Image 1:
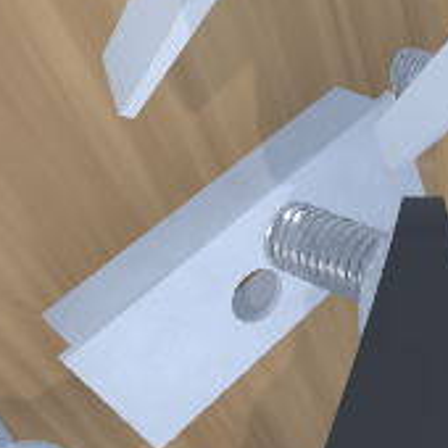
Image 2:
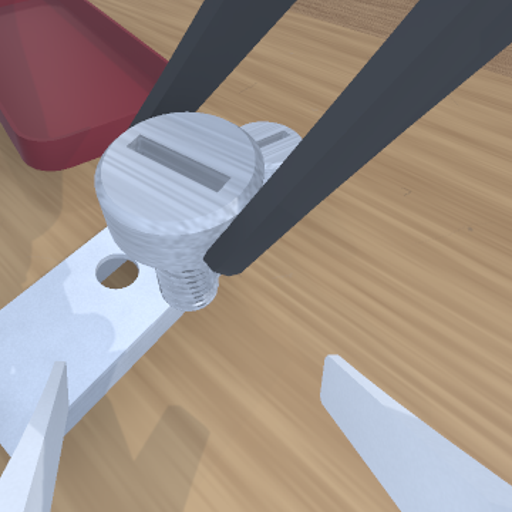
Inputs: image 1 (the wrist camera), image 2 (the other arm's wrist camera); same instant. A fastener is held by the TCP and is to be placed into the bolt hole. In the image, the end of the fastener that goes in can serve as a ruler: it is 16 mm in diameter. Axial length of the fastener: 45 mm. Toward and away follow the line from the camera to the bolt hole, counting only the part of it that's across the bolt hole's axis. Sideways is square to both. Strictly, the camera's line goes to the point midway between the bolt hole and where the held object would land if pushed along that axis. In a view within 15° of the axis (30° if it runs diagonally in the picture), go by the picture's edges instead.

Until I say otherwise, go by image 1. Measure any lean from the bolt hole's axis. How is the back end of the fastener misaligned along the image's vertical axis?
Tilted up
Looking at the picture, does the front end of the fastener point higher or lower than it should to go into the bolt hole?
lower
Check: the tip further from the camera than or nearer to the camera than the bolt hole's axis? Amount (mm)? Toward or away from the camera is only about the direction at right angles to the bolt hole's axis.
31.3 mm nearer
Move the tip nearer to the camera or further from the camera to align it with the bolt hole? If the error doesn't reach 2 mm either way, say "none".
further
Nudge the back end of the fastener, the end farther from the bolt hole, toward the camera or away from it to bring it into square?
Toward the camera
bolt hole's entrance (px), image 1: [257, 296]
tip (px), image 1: [288, 234]
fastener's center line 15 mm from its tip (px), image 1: [340, 255]
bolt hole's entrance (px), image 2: [117, 270]
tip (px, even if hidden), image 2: [188, 286]
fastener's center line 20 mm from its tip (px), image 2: [184, 243]
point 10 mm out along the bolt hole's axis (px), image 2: [115, 254]
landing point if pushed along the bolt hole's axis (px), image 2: [182, 336]
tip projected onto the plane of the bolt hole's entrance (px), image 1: [215, 191]
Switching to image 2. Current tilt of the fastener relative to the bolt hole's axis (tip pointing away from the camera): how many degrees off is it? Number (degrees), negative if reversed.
4
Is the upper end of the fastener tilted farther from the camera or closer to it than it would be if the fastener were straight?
closer
